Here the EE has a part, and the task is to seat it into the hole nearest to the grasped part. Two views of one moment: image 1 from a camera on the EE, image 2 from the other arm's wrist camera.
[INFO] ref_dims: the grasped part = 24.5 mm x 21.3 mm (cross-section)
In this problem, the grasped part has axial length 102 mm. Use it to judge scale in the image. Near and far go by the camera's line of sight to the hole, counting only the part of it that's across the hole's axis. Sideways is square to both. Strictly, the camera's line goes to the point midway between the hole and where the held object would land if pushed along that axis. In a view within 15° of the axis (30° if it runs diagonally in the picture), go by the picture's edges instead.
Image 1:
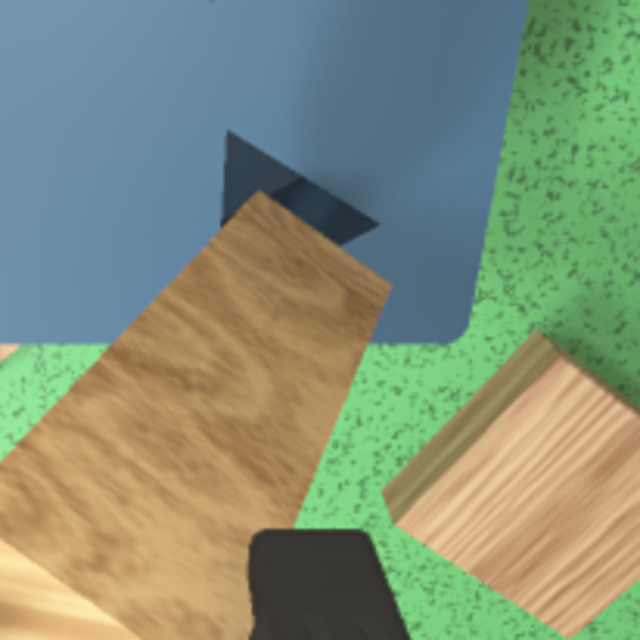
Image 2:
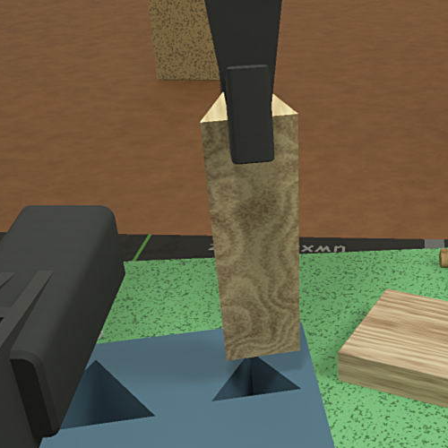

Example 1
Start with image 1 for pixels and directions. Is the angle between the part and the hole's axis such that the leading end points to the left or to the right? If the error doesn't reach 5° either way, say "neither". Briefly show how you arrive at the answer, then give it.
Leading end at (298, 274)
50 mm back along its center line: (215, 401)
If it were straight, that would be at (364, 418)
The difference has a component of 127.9 px to the left
At about 8.82 px/mm, that's 127.9 / 8.82 = 14.5 mm
Its rear end leans asin(14.5 / 50) = 17° that way, so its leading end points to the right
Answer: Right
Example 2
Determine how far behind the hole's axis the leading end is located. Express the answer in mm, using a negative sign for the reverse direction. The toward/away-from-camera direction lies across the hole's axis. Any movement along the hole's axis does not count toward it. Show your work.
Image 1: leading end at (298, 274), hole at (274, 224)
Image 2: leading end at (260, 338), hole at (254, 379)
Let g be the gap along the axis, d the offset away from image 1's camera, and s the offset to the right in image 1
s ≈ 0.0 mm
In image 1 it looks 8.4 mm out along the axis: 0.32 g + 0.95 d = 8.4
In image 2 it looks 13.4 mm out along the axis: 0.81 g + 0.31 d + 0.51 s = 13.4
Solving: g = 15.1 mm, d = 3.8 mm
Answer: 3.8
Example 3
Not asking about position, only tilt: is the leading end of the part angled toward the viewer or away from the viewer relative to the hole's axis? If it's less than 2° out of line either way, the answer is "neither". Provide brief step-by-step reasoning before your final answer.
Leading end at (298, 274)
50 mm back along its center line: (215, 401)
If it were straight, that would be at (364, 418)
The difference has a component of 66.4 px toward the viewer
At about 7.7 px/mm, that's 66.4 / 7.7 = 8.6 mm
Its rear end leans asin(8.6 / 50) = 10° that way, so its leading end points away from the viewer
Answer: Away
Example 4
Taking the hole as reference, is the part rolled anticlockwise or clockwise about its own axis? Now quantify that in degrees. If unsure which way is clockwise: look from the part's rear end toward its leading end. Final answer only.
0°
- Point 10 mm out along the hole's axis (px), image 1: (283, 243)
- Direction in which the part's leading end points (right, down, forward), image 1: [0.34, -0.48, 0.81]
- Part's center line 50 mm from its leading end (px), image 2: (254, 238)
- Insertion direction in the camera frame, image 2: [0.00, 0.91, 0.42]
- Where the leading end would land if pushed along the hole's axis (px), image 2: (263, 375)
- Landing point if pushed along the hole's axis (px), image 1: (284, 244)
